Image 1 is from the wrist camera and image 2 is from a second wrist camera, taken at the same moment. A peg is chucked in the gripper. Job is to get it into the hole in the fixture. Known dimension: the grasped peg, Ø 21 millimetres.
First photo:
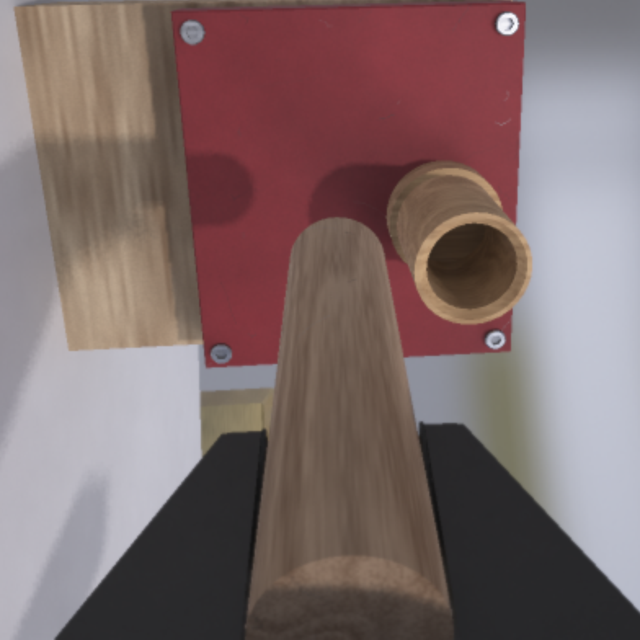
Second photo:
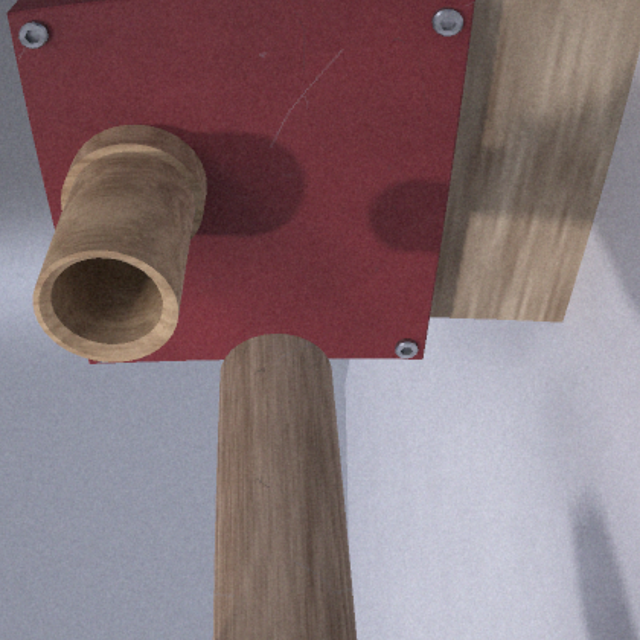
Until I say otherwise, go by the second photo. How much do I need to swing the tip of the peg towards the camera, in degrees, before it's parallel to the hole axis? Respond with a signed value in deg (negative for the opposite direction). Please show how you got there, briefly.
Tip at [276, 376]
50 mm back along its center line: [283, 611]
If it were straight, that would be at [273, 616]
The difference has a component of 5.6 px nearer to the camera
At about 3.23 px/mm, that's 5.6 / 3.23 = 1.7 mm
Its rear end leans asin(1.7 / 50) = 2° that way, so its tip points further from the camera
So: 2

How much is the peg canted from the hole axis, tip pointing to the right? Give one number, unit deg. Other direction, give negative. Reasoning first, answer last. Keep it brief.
Tip at [276, 376]
50 mm back along its center line: [283, 611]
If it were straight, that would be at [273, 616]
The difference has a component of 8.1 px to the right
At about 6.62 px/mm, that's 8.1 / 6.62 = 1.2 mm
Its rear end leans asin(1.2 / 50) = 1° that way, so its tip points to the left
So: -1

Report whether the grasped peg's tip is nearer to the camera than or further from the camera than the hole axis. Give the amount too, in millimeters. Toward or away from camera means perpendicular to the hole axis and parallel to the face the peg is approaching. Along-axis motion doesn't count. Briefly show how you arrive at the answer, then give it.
The second photo: tip at [276, 376], hole at [104, 309]
The first photo: tip at [337, 262], hole at [473, 269]
Let g be the gap along the axis, d the offset away from the second photo's camera, and s the offset to the right in the second photo
s ≈ 33.9 mm
In the second photo it looks 4.7 mm out along the axis: 0.67 g + 0.73 d - 0.12 s = 4.7
In the first photo it looks -16.2 mm out along the axis: 0.41 g - 0.7 d - 0.59 s = -16.2
Solving: g = 11.6 mm, d = 1.4 mm
So: Further, 1.4 mm

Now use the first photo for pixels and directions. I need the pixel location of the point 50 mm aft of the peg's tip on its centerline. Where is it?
[341, 379]

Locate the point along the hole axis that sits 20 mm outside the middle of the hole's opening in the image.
[492, 302]

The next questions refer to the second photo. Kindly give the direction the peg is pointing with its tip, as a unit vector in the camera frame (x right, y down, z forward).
[-0.05, -0.81, 0.58]

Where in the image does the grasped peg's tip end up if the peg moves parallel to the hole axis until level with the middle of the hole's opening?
[276, 334]

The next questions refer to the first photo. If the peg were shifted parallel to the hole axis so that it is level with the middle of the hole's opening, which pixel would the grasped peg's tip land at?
[335, 245]
